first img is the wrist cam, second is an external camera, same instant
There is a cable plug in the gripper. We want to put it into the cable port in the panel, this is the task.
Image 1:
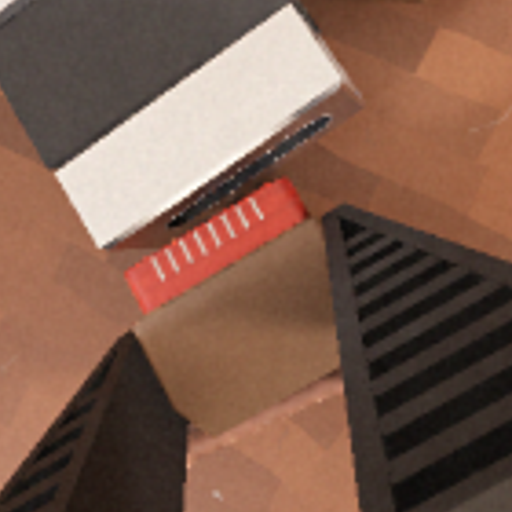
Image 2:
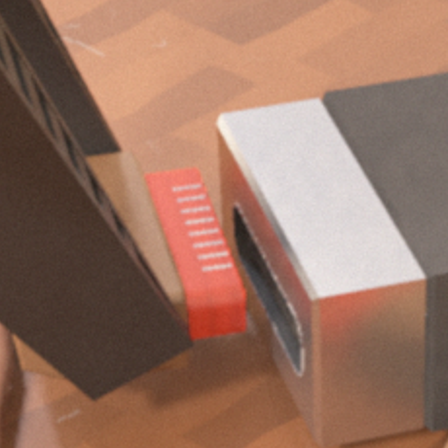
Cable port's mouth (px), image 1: (248, 173)
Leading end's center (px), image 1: (206, 226)
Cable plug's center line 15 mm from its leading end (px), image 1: (256, 316)
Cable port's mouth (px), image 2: (266, 287)
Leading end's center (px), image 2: (221, 247)
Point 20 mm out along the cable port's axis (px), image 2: (102, 316)
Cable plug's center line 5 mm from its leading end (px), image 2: (180, 253)
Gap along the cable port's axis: 3 mm
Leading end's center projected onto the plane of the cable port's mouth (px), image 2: (244, 243)
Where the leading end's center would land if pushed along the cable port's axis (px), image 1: (196, 209)
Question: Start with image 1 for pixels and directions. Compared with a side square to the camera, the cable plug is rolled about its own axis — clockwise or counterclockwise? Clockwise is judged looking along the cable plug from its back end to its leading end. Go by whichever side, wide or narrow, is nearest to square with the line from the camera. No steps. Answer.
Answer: Counterclockwise
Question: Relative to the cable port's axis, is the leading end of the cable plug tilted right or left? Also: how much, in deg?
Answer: 3° right
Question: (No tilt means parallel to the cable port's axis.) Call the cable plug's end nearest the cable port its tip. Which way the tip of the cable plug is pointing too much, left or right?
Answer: It points too much to the right.
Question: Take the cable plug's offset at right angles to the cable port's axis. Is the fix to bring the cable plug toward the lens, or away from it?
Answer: Toward the lens, 2 mm.
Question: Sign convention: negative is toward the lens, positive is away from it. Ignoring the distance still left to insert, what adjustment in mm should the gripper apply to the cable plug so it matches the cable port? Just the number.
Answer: -2
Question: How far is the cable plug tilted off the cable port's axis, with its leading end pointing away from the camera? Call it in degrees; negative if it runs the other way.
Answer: -1
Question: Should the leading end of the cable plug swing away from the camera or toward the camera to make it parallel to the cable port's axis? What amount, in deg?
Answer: 1° away
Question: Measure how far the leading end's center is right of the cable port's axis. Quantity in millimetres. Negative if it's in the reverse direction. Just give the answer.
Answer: -9
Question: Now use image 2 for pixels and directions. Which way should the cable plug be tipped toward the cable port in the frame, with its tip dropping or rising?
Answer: rising
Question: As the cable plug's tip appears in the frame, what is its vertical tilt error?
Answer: Tip tilted down
